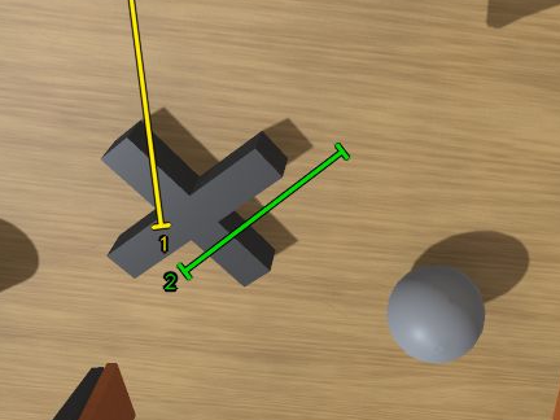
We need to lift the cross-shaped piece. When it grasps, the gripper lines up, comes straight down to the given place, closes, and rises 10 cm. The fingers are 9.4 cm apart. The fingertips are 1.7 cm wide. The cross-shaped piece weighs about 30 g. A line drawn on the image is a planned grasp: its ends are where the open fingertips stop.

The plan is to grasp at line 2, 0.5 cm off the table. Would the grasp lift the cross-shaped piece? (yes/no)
yes
